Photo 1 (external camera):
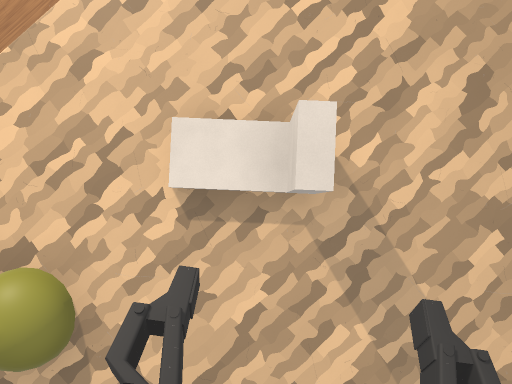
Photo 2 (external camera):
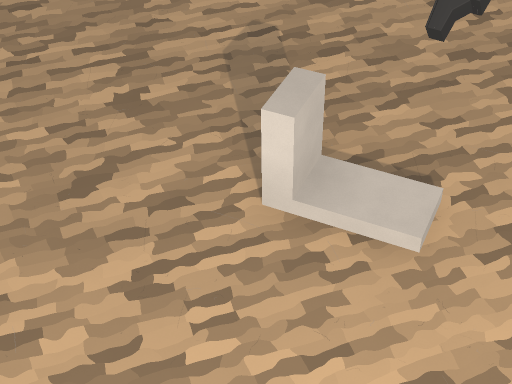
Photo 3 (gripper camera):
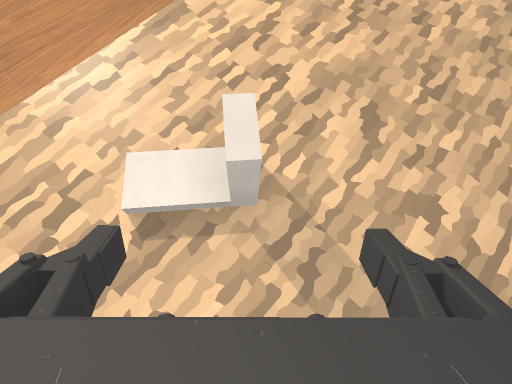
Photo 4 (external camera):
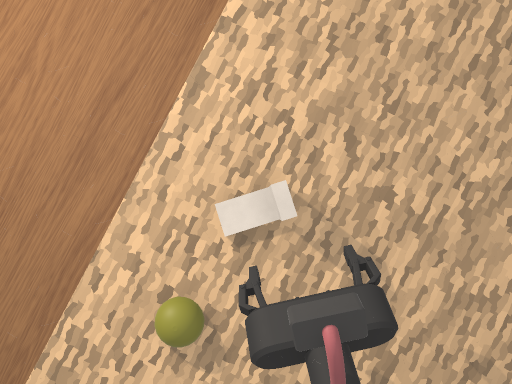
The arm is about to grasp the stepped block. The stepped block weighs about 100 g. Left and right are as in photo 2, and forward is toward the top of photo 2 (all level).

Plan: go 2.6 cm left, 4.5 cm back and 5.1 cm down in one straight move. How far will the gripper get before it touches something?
All the way
